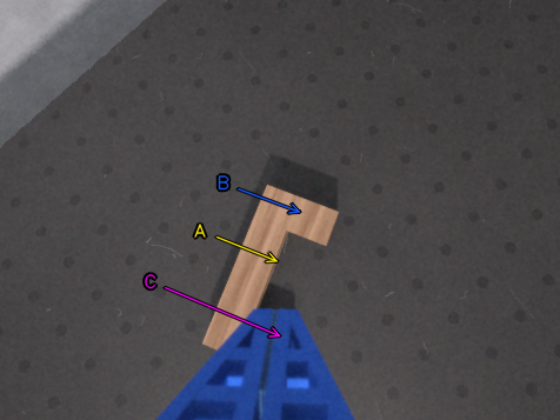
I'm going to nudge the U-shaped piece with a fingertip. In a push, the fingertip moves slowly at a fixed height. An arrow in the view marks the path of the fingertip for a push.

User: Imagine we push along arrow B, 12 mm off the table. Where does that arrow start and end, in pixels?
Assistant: From (238, 188) to (299, 211)

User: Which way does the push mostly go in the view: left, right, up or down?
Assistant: right

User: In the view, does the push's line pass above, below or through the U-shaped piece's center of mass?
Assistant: Above it

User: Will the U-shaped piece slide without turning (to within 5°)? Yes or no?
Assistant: No
